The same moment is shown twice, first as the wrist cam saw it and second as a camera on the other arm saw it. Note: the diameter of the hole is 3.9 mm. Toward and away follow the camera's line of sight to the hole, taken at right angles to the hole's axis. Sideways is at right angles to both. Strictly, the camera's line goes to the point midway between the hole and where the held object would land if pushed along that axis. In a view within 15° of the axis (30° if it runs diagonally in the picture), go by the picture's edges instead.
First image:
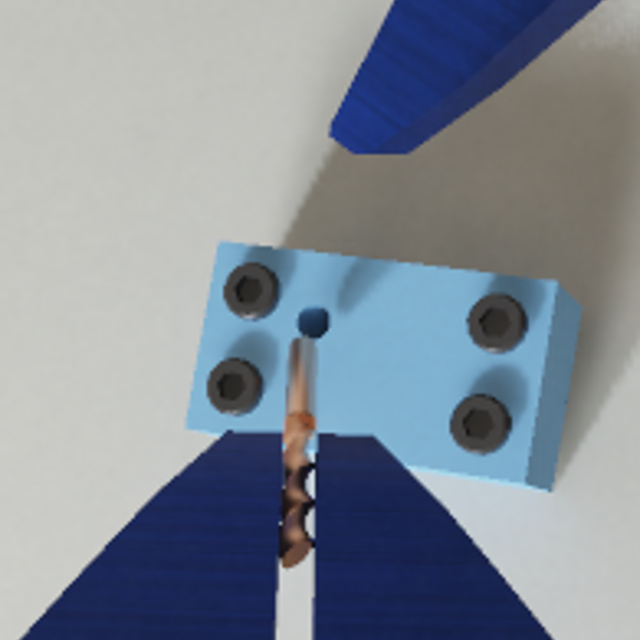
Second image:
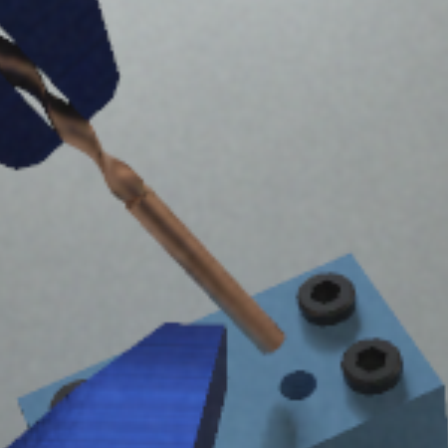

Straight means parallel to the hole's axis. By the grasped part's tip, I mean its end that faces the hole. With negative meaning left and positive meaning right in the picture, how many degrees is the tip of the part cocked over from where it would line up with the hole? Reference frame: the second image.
27.4°

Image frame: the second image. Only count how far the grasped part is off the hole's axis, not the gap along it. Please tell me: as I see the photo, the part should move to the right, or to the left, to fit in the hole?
To the right

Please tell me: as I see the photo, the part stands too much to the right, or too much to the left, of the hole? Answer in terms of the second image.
Too much to the left

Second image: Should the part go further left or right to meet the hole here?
right

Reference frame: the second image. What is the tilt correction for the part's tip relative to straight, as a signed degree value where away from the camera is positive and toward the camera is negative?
+19.3°

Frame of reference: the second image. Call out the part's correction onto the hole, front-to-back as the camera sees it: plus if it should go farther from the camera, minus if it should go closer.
-3.1 mm

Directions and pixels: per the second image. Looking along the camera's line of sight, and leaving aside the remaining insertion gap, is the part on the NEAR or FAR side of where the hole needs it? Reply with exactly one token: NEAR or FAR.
FAR
